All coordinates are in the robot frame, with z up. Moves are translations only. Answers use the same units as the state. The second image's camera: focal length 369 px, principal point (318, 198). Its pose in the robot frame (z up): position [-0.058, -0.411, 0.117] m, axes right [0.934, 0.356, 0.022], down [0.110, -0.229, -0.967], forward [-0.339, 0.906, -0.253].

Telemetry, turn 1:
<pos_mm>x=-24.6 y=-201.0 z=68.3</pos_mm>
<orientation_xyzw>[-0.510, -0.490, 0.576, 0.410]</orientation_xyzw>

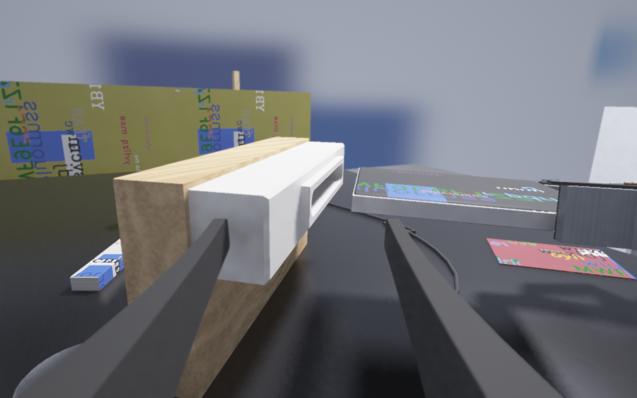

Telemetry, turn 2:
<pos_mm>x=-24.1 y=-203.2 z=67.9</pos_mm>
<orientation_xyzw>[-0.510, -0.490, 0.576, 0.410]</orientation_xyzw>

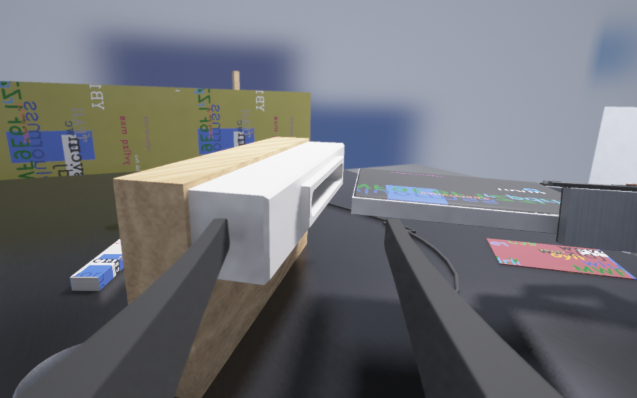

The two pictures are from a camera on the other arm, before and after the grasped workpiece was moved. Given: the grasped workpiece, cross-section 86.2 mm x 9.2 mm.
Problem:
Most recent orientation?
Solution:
[-0.510, -0.490, 0.576, 0.410]

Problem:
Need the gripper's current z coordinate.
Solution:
67.9
